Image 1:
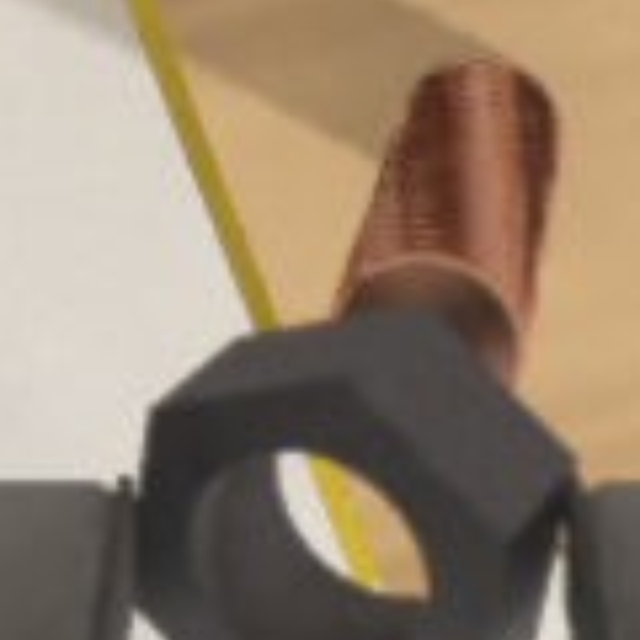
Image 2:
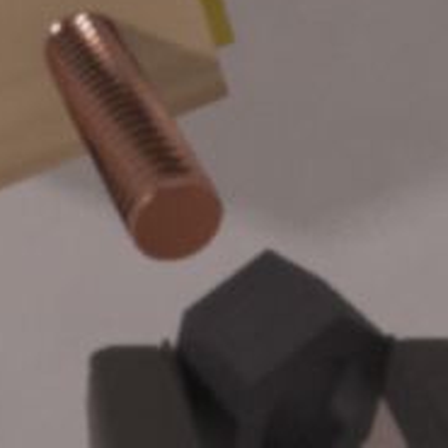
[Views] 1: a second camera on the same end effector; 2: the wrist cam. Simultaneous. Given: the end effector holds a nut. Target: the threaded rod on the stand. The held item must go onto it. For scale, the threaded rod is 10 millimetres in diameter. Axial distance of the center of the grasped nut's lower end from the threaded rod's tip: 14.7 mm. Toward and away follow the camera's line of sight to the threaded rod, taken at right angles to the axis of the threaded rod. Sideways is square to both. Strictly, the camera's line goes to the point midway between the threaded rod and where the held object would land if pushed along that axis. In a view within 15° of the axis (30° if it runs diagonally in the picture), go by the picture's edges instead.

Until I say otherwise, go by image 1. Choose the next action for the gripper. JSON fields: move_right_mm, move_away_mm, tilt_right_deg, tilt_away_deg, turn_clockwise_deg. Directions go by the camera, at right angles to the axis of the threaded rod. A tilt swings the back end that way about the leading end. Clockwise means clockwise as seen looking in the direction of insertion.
{"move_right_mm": 0.0, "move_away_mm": -0.1, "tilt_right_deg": 16, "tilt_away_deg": -4, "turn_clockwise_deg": 0}
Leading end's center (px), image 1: (389, 486)
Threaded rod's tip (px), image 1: (424, 349)
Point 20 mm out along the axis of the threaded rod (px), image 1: (373, 540)
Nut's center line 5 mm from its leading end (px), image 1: (341, 535)
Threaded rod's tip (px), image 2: (178, 222)
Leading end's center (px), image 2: (241, 339)
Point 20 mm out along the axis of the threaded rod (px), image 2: (269, 389)
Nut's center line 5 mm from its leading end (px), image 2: (282, 381)
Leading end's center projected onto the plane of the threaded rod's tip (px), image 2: (177, 222)
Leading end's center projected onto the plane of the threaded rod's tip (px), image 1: (425, 350)
